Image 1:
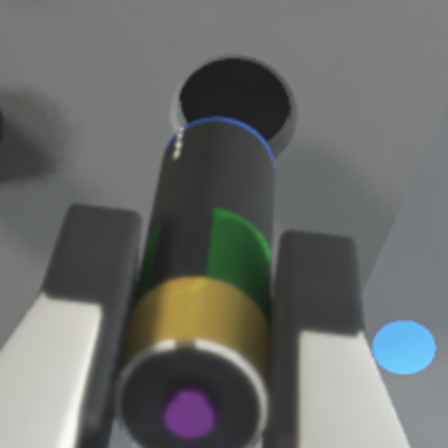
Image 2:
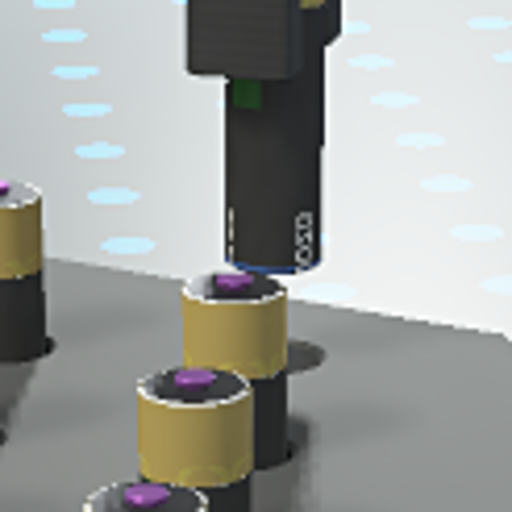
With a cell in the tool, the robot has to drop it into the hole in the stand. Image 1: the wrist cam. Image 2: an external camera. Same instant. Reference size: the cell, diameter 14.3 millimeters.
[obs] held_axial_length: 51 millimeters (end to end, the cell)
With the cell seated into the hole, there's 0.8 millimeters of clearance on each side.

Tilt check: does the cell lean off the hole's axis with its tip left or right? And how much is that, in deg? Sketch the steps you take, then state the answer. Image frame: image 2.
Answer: Tip at (273, 262)
20 mm back along its center line: (274, 129)
If it were straight, that would be at (273, 129)
The difference has a component of 1.4 px right
At about 6.88 px/mm, that's 1.4 / 6.88 = 0.2 mm
Its back end leans asin(0.2 / 20) = 1° that way, so its tip points left
=> 1° left
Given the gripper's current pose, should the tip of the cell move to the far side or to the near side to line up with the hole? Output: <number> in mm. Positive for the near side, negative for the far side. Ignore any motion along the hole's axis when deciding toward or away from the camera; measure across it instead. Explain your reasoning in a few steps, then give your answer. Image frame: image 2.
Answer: Image 2: tip at (273, 262), hole at (268, 356)
Image 1: tip at (218, 167), hole at (233, 114)
Let g be the gap along the axis, d the offset away from image 2's camera, and s the offset to the right in image 2
s ≈ 0.8 mm
In image 2 it looks 13.7 mm out along the axis: 0.95 g + 0.32 d = 13.7
In image 1 it looks -1.1 mm across the axis (right is positive): 0.96 d + 0.28 s = -1.1
Solving: g = 14.9 mm, d = -1.4 mm
=> -1.4
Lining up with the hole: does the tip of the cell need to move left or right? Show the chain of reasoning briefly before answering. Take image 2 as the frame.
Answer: Tip at (273, 262), hole at (268, 356)
Gap along the axis ≈ 14.9 mm
Pushed straight in, it lands at (273, 358)
Its miss has a component of 5.0 px right
Scale that way ≈ 6.67 px/mm
Offset = 5.0 / 6.67 = 0.7 mm
=> Left
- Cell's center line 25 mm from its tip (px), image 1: (206, 268)
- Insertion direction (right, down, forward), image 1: [0.10, -0.34, 0.94]
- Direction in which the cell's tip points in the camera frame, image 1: [0.09, -0.35, 0.93]
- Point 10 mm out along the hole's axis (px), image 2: (268, 291)
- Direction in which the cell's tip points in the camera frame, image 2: [-0.01, 0.90, 0.43]
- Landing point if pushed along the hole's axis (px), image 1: (224, 120)
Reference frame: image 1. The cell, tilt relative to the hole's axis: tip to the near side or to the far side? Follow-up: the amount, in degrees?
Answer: 0°
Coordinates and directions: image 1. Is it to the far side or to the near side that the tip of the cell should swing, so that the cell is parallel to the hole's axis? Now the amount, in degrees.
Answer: 0°
